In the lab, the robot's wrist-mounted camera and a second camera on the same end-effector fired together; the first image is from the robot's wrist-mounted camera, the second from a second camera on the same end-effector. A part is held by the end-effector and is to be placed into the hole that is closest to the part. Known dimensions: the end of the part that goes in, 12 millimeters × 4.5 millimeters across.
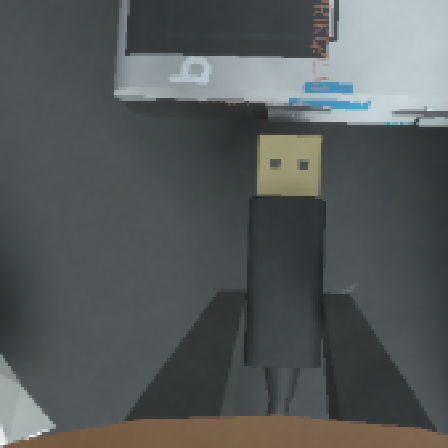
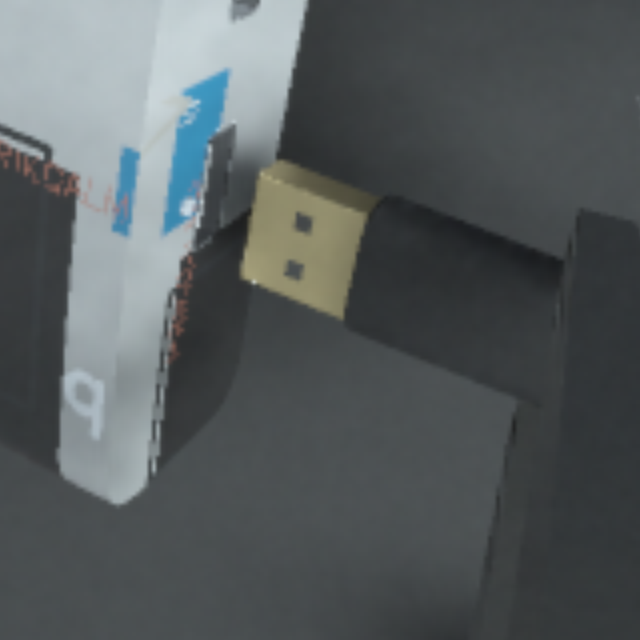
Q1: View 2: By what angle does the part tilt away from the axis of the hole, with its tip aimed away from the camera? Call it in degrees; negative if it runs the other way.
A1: -1
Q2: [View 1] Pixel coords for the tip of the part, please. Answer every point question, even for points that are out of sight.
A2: (290, 135)
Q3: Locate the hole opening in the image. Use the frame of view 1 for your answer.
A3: (298, 108)
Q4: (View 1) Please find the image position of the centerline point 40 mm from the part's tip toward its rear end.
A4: (282, 343)
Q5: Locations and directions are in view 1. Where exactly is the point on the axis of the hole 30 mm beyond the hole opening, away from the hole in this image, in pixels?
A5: (293, 263)
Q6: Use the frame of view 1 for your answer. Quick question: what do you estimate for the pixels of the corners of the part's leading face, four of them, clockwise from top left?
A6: (258, 133), (321, 135), (320, 138), (259, 136)
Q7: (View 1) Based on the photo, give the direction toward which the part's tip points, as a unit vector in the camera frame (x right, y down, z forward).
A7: [0.04, -0.99, 0.10]
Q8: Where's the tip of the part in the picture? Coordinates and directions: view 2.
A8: (258, 218)
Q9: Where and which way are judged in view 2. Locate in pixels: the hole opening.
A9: (213, 187)
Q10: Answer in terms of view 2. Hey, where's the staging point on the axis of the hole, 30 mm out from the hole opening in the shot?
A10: (485, 297)
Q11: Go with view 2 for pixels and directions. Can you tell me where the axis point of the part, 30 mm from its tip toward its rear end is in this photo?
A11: (536, 328)
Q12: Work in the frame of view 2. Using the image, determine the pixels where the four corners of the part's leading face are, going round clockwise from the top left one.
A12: (257, 172), (278, 157), (259, 260), (239, 278)
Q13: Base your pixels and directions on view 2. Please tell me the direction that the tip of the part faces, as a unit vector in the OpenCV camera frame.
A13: [-0.93, -0.36, 0.10]
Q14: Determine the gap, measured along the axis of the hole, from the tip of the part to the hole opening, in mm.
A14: 5 mm
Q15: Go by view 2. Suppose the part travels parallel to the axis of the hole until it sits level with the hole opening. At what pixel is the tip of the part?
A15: (212, 199)
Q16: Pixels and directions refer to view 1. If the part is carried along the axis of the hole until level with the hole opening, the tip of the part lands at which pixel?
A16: (291, 108)
